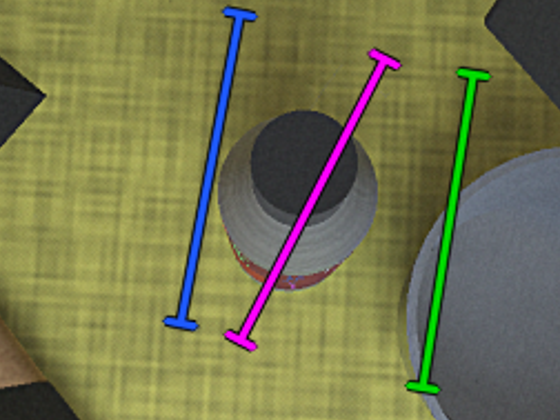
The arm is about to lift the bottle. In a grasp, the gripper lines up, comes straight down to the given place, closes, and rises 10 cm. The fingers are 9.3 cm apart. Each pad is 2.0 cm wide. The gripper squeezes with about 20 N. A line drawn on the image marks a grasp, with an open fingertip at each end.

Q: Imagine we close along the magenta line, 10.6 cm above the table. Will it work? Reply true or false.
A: true
